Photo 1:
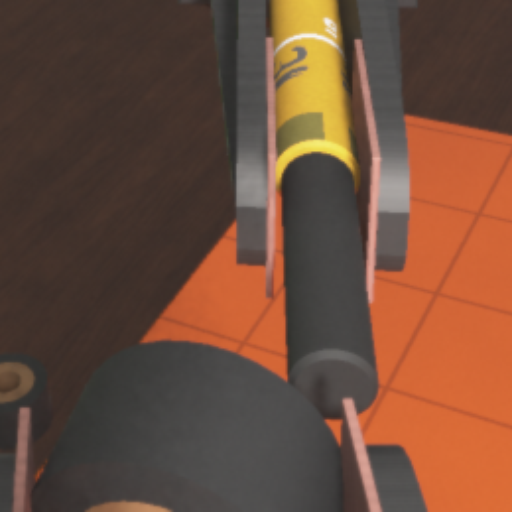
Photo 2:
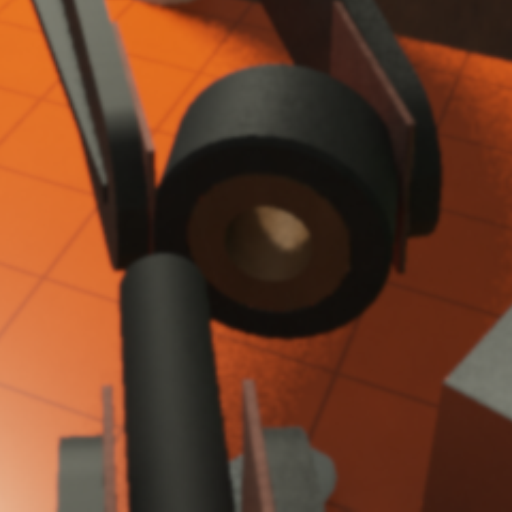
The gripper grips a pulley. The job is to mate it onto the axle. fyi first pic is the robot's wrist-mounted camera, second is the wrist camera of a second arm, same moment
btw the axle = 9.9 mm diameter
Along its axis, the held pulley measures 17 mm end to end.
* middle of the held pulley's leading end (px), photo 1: x=211, y=446
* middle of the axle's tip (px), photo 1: x=333, y=389
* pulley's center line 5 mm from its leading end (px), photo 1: x=197, y=483
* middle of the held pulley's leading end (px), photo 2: x=268, y=244
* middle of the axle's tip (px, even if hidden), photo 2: x=161, y=285
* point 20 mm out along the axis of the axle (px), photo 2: x=152, y=180
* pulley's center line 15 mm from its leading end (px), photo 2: x=282, y=172
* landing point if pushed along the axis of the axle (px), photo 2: x=277, y=289
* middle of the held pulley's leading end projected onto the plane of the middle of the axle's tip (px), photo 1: x=213, y=391
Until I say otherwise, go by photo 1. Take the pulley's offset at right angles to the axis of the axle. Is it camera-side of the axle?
No.
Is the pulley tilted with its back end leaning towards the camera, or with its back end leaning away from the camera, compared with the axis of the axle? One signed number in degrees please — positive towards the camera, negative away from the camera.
-1
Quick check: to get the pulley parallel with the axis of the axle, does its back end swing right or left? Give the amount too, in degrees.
right, 14 degrees
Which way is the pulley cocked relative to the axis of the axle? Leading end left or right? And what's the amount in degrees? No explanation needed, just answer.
right, 14 degrees
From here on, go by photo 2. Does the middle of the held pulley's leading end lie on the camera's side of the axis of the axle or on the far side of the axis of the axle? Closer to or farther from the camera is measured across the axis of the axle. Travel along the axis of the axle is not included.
far side
